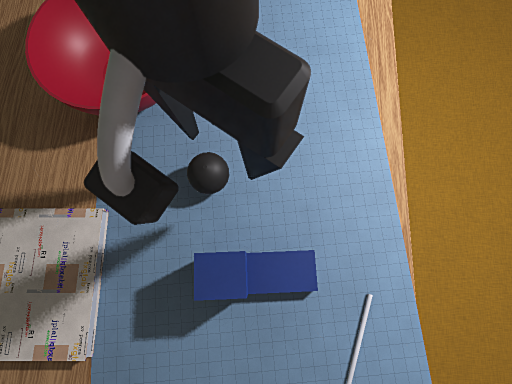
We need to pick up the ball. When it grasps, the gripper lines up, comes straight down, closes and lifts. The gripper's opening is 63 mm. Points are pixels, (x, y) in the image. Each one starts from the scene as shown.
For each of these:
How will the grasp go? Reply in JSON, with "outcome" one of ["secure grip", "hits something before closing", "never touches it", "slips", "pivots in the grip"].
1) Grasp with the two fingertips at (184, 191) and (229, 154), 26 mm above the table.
{"outcome": "secure grip"}
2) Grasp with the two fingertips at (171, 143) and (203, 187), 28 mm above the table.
{"outcome": "hits something before closing"}
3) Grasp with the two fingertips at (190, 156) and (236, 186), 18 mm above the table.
{"outcome": "secure grip"}
